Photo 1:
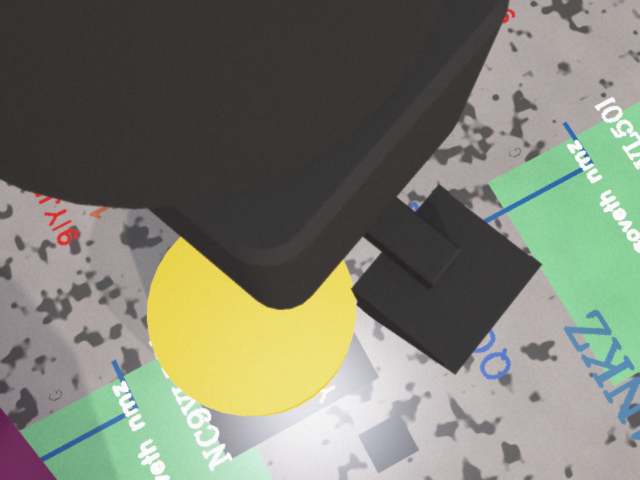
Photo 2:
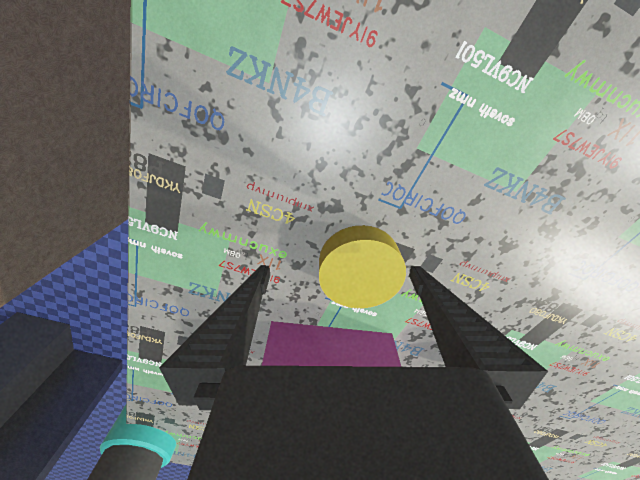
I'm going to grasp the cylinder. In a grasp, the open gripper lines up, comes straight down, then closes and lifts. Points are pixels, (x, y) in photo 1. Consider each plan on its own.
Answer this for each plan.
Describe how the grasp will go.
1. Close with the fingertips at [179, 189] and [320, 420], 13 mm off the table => It's held firmly, and lifts cleanly.
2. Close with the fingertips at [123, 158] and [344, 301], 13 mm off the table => A finger hits the cylinder on the way in.
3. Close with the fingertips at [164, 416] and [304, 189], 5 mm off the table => It's held firmly, and lifts cleanly.
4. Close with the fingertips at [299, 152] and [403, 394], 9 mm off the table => A finger catches its edge, and pushes it aside.
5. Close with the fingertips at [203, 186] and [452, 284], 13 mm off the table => A finger catches its edge, and pushes it aside.
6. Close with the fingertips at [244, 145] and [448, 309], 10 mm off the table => The fingers miss it, and close on air.
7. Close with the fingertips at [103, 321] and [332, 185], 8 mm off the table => It slips out as the fingers close.
